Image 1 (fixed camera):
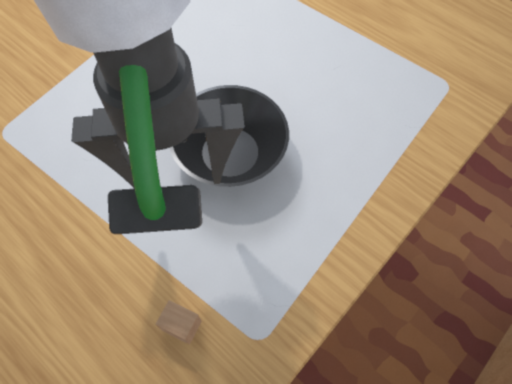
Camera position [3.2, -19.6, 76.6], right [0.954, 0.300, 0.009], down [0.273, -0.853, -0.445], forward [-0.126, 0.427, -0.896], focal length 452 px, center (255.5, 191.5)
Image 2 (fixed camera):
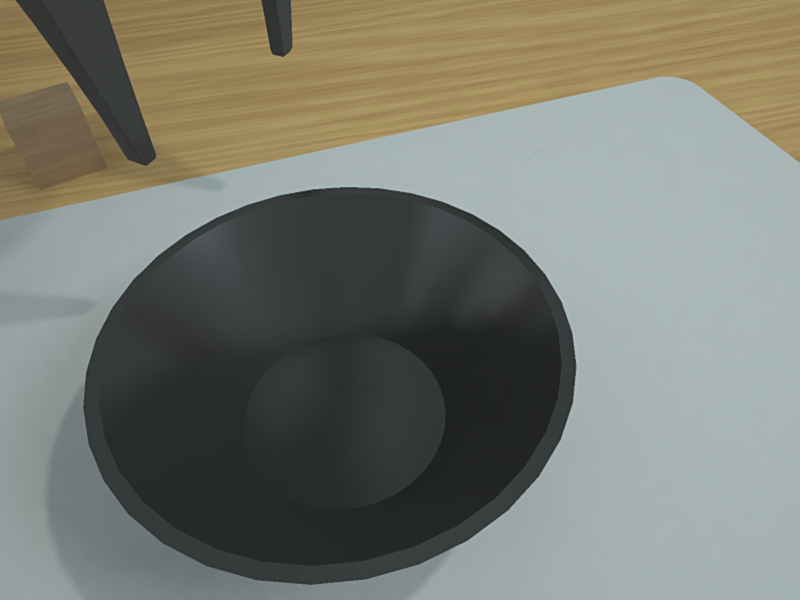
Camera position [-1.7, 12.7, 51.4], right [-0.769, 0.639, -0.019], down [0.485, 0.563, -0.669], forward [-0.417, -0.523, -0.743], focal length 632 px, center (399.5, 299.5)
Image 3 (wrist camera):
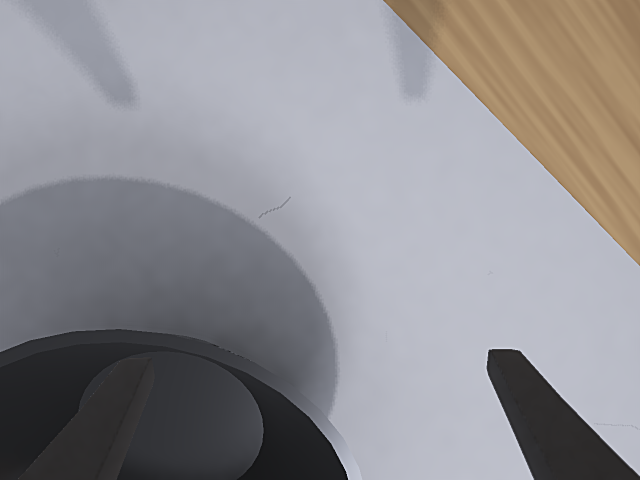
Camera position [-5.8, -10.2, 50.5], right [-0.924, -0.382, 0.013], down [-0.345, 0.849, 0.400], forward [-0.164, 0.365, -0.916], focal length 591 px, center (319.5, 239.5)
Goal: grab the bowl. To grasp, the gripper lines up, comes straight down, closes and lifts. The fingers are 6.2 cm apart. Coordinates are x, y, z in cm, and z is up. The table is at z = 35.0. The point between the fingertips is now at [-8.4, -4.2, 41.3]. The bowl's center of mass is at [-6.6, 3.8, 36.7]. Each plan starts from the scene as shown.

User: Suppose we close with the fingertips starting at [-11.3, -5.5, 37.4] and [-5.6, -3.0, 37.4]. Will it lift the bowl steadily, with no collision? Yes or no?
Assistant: No

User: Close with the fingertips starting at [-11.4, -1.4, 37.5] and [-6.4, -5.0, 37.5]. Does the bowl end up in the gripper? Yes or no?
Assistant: No
